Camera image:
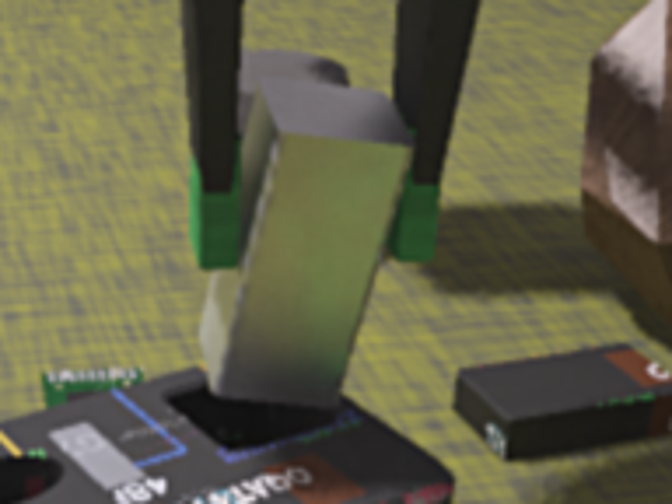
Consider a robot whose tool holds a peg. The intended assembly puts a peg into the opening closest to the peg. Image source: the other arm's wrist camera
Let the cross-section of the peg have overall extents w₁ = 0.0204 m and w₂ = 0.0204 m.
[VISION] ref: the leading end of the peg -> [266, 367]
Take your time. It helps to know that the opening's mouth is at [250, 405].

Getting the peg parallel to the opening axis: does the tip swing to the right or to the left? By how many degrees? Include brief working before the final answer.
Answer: Tip at [266, 367]
30 mm back along its center line: [310, 202]
If it were straight, that would be at [277, 194]
The difference has a component of 33.8 px to the right
At about 6.66 px/mm, that's 33.8 / 6.66 = 5.1 mm
Its rear end leans asin(5.1 / 30) = 10° that way, so its tip points to the left
So: 10° right
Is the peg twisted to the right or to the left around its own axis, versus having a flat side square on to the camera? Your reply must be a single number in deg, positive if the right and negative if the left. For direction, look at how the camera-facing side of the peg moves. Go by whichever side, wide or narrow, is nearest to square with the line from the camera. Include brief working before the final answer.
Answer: Across its tip, its midline runs from [205, 361] to [327, 373]
Square to the camera, that would run from [205, 351] to [328, 383]
So it's rolled about 17° to the right
So: 17
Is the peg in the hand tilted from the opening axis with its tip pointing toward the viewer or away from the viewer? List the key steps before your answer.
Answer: If it were straight, the peg would be seen about 62° from end-on
It's seen about 60° from end-on
Its rear end leans 62 - 60 = 2° toward the viewer, so its tip points away from the viewer
So: Away
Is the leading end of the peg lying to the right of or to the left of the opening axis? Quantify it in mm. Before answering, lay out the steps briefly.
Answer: Tip at [266, 367], opening at [250, 405]
Gap along the axis ≈ 5.0 mm
Pushed straight in, it lands at [264, 394]
Its miss has a component of 13.9 px to the right
Scale that way ≈ 6.21 px/mm
Offset = 13.9 / 6.21 = 2.2 mm
So: 2.2 mm right
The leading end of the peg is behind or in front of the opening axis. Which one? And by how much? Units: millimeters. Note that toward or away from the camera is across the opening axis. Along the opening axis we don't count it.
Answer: 4.1 mm behind
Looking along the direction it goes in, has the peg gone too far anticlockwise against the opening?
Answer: No
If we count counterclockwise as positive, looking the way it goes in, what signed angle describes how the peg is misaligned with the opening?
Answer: -26°
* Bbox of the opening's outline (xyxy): [160, 363, 343, 452]
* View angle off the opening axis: 60°
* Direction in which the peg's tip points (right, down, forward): [-0.14, 0.83, 0.55]
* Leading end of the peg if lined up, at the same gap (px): [251, 378]
